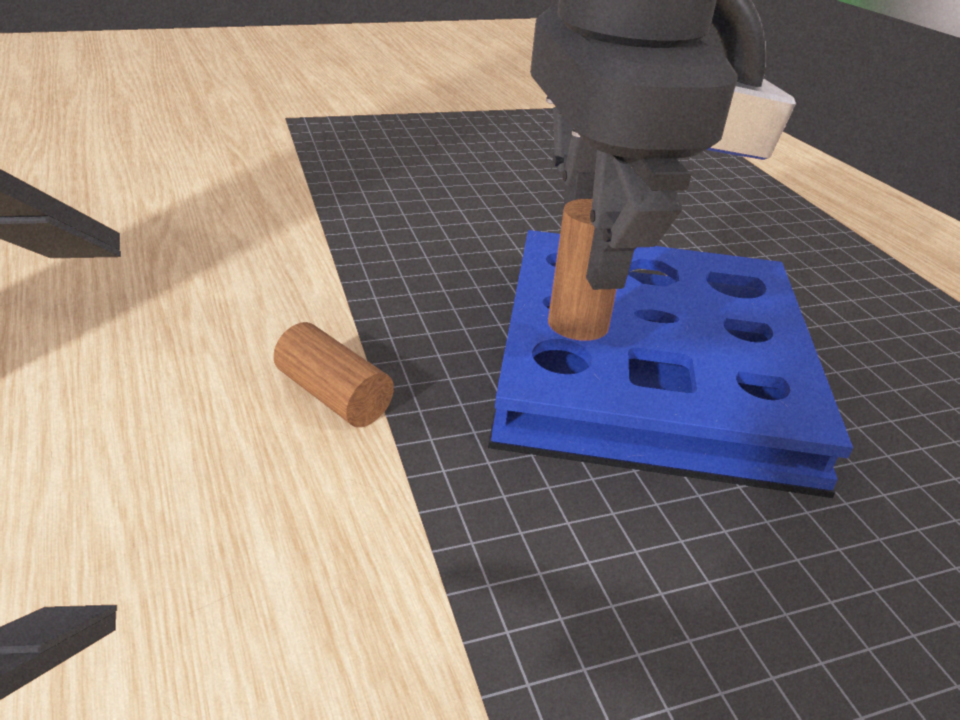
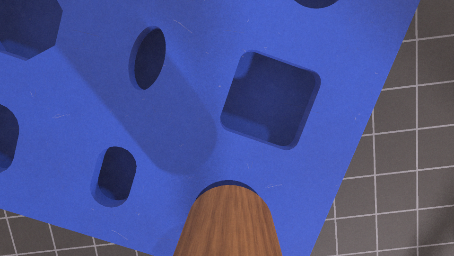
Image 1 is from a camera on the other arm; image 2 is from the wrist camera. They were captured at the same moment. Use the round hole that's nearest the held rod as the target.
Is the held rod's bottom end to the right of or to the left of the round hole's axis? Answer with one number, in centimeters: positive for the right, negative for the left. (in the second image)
0.0

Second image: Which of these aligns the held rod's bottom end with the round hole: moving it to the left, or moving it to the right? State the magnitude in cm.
0.0 cm

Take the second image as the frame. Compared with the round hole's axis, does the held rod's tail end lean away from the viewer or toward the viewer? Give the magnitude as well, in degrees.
1° toward

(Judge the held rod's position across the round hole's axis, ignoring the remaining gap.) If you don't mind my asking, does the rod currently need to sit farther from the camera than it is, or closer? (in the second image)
farther
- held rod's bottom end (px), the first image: (578, 323)
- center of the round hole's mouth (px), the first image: (561, 356)
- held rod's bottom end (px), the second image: (229, 226)
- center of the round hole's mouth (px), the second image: (228, 214)
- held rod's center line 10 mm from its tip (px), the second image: (228, 245)
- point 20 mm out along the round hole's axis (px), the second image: (228, 247)
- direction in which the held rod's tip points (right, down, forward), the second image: [0.03, -0.16, 0.99]
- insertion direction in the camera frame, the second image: [0.00, -0.17, 0.99]
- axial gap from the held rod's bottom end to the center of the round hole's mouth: 1.7 cm
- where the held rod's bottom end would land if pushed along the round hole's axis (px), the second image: (229, 201)
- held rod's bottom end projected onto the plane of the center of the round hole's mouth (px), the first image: (572, 355)

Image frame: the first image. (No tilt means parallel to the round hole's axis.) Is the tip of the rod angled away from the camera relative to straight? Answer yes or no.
no
